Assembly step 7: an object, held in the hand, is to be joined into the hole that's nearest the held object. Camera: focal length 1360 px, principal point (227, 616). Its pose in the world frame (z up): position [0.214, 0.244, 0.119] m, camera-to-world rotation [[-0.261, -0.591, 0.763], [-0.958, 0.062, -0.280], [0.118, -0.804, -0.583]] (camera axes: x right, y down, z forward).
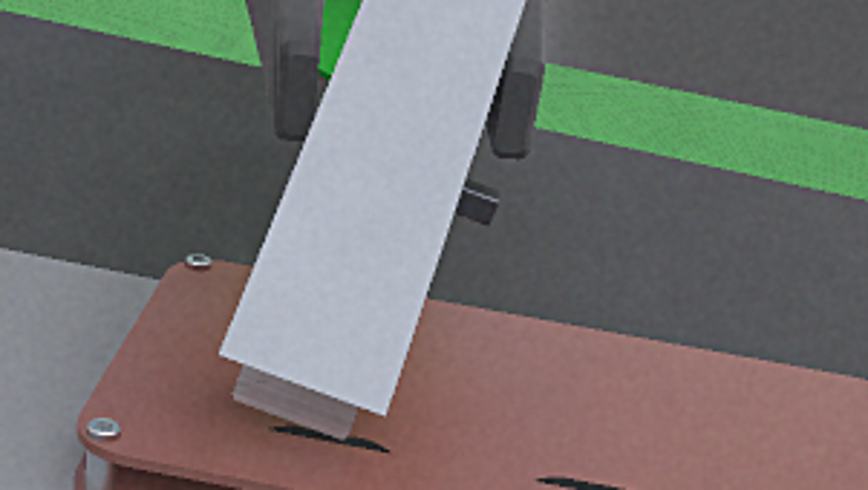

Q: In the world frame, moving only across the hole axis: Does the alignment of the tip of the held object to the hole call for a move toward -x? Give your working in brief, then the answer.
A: Move to the right ≈ 7.3 mm, along [-0.39, -0.92, 0.00]
Move further from the camera ≈ 0.8 mm, along [0.92, -0.39, 0.00]
x: 7.3 × -0.39 + 0.8 × 0.92 = -2.1 mm
Answer: Yes

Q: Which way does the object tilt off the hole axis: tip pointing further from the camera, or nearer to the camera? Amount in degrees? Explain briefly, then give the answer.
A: If it were straight, the object would be seen about 63° from end-on
It's seen about 67° from end-on
Its top leans 67 - 63 = 4° further from the camera, so its tip points nearer to the camera
Answer: 4 deg nearer

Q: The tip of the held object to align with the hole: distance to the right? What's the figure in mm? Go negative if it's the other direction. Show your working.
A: Tip at (289, 417), hole at (330, 437)
Gap along the axis ≈ 2.8 mm
Pushed straight in, it lands at (287, 432)
Its miss has a component of 43.6 px to the left
Scale that way ≈ 5.96 px/mm
Offset = 43.6 / 5.96 = 7.3 mm
Answer: 7.3

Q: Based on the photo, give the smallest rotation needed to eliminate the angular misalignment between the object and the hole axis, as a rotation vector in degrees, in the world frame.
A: [-11, 1, 0]

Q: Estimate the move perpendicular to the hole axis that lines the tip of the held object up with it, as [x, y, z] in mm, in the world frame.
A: [-2.1, -7.1, 0.0]

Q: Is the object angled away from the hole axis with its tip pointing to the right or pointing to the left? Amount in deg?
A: 10 deg left

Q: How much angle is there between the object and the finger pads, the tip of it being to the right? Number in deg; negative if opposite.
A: -14

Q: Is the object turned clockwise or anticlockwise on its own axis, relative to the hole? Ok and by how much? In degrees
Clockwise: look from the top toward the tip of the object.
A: 0 deg
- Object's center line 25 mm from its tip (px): (341, 278)
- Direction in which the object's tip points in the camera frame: [-0.30, 0.79, 0.53]
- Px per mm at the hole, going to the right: 6.0
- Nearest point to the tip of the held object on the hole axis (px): (333, 422)
